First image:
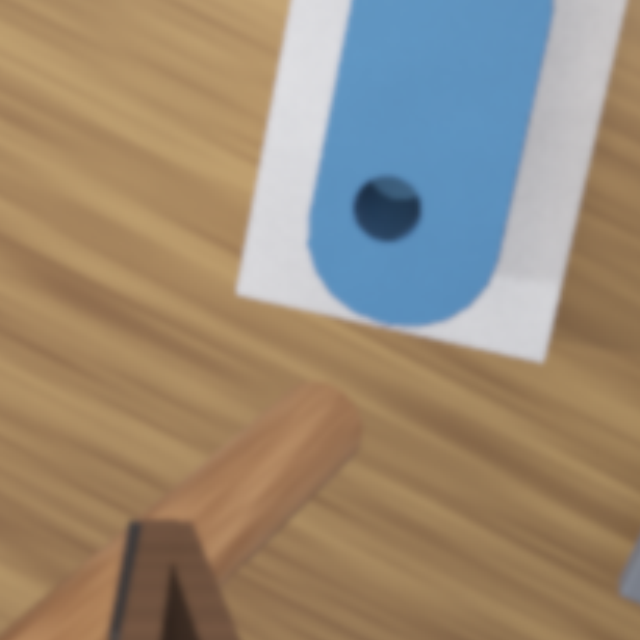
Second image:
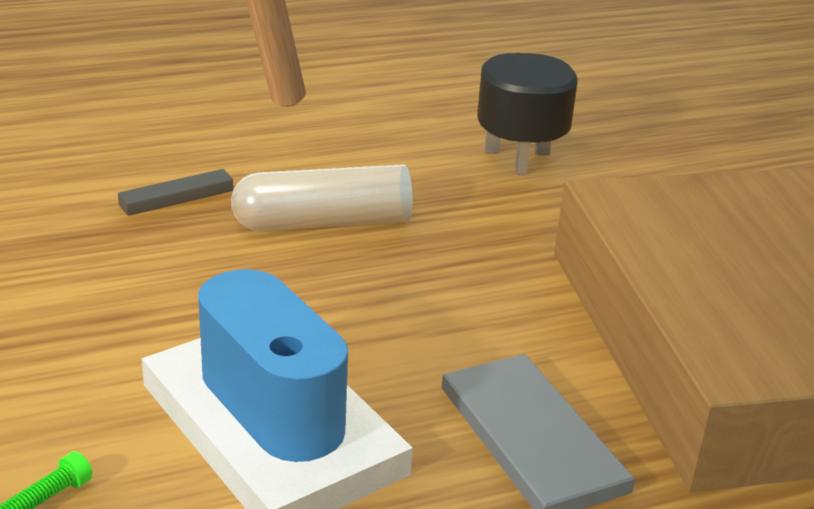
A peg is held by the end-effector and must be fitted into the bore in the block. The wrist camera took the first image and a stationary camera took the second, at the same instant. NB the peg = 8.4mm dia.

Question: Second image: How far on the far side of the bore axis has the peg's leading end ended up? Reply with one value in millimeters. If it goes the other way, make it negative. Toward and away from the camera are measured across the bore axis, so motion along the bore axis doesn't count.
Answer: 0
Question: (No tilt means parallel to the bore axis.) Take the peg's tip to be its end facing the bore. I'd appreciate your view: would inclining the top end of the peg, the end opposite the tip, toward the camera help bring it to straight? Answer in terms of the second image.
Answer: No
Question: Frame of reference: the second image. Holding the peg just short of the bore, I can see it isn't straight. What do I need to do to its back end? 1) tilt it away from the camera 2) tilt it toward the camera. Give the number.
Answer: 1
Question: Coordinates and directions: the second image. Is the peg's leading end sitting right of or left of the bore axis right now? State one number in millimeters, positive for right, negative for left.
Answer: 1
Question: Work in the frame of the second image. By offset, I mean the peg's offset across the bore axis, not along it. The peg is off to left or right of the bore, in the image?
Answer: Right
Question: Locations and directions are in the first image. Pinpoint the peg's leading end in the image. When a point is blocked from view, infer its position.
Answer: (325, 420)
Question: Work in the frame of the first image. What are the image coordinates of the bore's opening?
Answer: (387, 209)
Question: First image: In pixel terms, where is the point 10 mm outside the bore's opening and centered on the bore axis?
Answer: (380, 229)
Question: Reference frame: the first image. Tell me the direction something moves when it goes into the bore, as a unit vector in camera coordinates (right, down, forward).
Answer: [0.14, -0.20, 0.97]
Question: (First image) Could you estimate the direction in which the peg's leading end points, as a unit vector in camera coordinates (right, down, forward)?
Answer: [0.41, -0.20, 0.89]
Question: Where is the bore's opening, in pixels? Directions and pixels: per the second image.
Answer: (286, 346)
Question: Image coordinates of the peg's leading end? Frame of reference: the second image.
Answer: (289, 98)
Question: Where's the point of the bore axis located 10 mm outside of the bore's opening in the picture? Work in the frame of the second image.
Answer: (285, 316)
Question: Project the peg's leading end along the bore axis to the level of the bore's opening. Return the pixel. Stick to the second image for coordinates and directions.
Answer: (289, 346)
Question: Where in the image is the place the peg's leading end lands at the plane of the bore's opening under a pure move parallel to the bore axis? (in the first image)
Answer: (391, 214)
